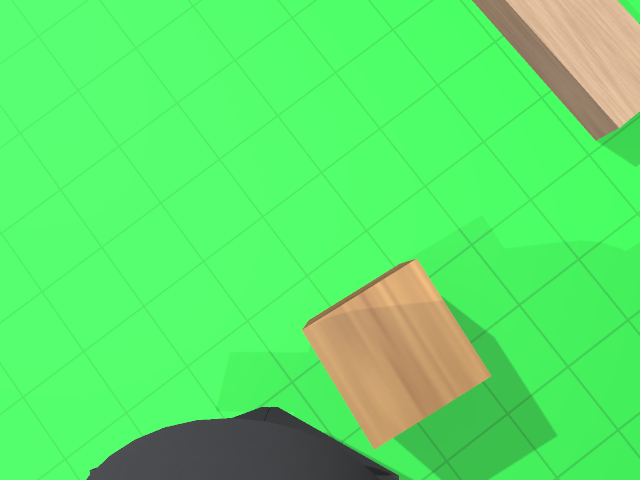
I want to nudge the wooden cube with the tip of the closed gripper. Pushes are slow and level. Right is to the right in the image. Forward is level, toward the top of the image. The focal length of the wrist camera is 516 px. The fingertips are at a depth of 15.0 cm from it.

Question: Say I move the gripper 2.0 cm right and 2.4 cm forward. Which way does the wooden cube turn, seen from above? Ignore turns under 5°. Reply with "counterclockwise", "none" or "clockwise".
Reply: clockwise
